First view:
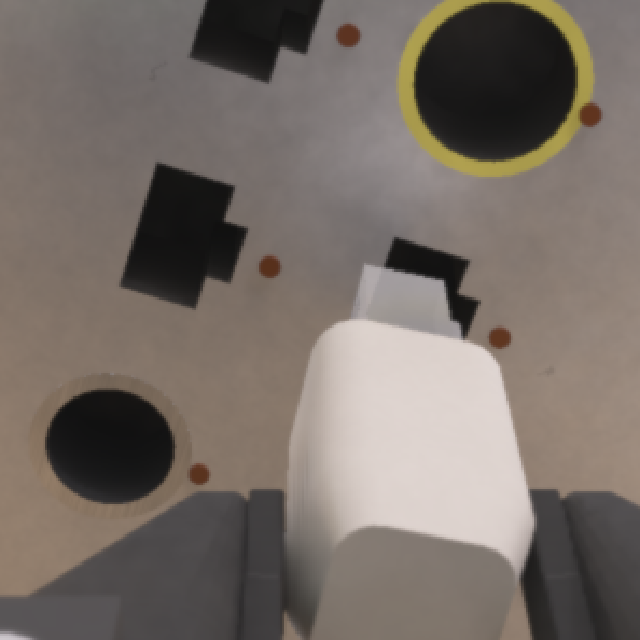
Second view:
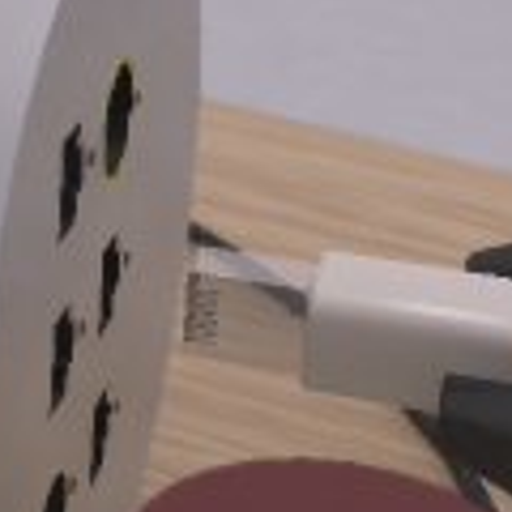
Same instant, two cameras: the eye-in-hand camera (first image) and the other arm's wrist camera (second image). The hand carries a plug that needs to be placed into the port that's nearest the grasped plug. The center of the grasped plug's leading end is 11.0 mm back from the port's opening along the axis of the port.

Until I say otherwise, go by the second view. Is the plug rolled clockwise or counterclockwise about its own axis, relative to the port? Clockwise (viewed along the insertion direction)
counterclockwise
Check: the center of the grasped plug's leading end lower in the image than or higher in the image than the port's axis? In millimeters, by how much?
0 mm
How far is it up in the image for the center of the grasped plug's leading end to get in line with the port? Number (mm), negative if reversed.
0
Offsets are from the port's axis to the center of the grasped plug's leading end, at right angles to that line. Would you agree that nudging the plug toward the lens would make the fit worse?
Yes
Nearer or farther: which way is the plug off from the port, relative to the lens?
Nearer
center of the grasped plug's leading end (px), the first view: x=387, y=335
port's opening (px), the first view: x=409, y=309
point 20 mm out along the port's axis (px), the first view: x=421, y=404
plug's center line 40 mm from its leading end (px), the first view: x=409, y=587
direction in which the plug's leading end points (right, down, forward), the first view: [0.00, -0.41, 0.91]
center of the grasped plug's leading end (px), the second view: x=190, y=299
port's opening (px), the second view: x=107, y=285
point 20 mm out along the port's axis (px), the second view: x=266, y=310
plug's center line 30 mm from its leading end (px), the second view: x=436, y=339
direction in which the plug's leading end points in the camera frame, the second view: [-0.97, -0.16, 0.16]
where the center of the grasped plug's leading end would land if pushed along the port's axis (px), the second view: x=102, y=285
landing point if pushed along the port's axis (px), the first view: x=382, y=287
